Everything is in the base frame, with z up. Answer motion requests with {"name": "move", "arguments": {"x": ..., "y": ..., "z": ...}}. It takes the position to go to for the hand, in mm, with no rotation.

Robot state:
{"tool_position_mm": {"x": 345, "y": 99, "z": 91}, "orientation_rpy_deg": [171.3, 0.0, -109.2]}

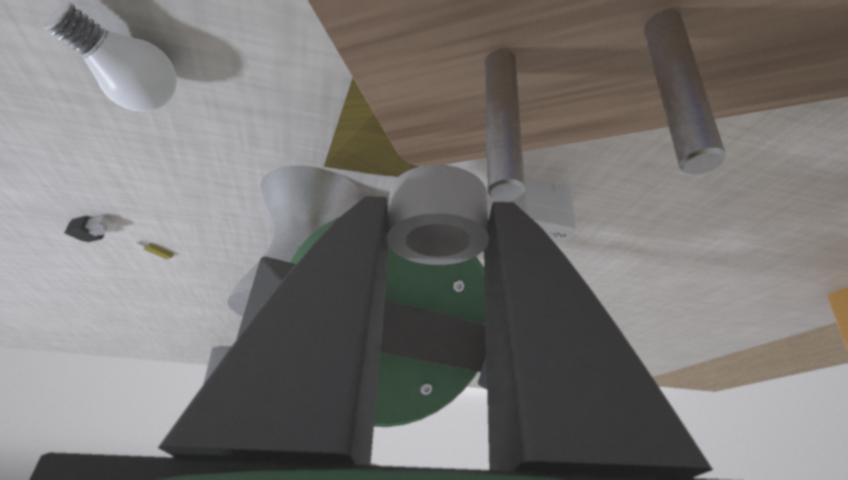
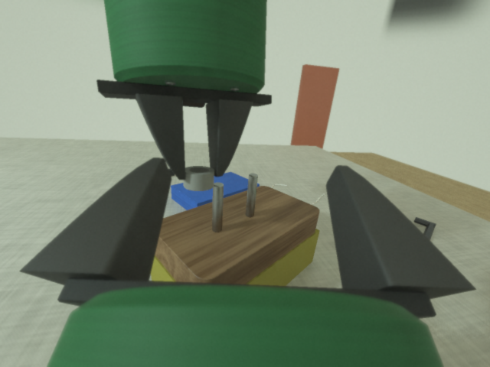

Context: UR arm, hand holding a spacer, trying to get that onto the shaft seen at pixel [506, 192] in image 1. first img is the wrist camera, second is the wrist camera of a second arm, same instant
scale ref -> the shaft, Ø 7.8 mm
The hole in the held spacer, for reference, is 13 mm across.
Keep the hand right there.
{"name": "move", "arguments": {"x": 345, "y": 99, "z": 91}}
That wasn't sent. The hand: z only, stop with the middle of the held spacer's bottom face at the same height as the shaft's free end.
{"name": "move", "arguments": {"x": 345, "y": 99, "z": 90}}
